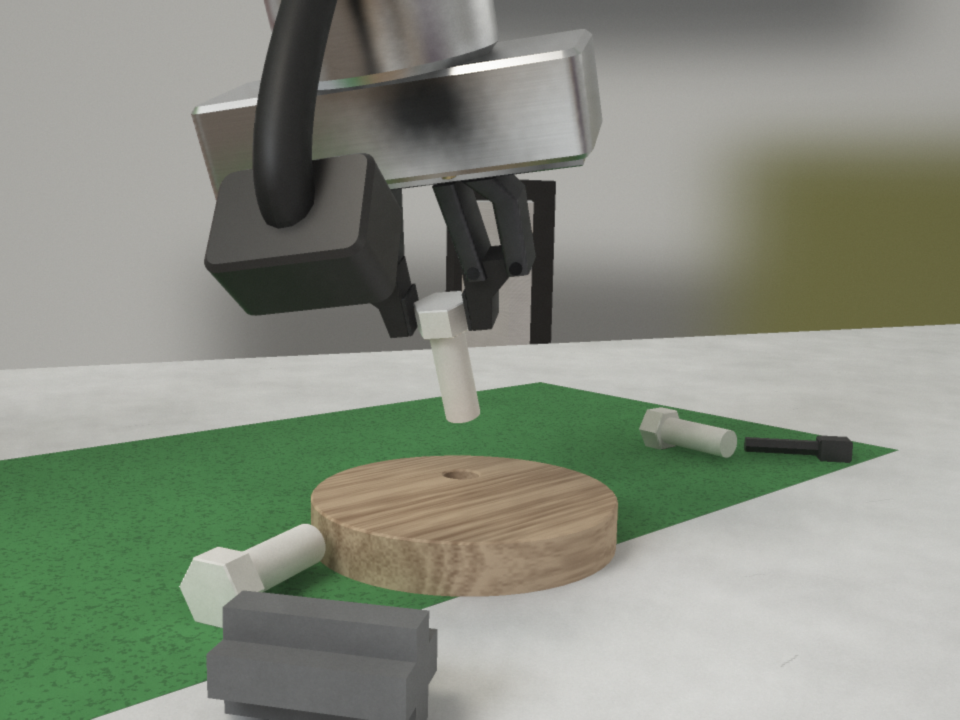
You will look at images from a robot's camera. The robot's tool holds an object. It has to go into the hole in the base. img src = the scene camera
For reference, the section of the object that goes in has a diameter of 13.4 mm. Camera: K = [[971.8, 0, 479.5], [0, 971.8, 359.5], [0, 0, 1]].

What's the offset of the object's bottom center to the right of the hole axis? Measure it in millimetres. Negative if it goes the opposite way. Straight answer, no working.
0
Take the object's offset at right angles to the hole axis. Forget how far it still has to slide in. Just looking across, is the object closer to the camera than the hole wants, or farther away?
farther away
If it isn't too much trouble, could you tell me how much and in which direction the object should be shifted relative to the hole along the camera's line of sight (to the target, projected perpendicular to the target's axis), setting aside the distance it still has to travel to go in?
5 mm toward the camera
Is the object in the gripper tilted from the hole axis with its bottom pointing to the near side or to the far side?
Far side
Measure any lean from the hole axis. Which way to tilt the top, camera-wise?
Away from the camera.
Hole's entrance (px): [461, 474]
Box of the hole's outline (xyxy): [443, 469, 479, 478]
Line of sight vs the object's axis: 63°
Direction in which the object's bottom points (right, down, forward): [0.17, 0.90, 0.40]
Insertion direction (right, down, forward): [-0.02, 0.99, 0.15]
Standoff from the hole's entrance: 22 mm
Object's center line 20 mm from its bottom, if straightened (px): [464, 363]
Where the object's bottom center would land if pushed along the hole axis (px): [462, 470]
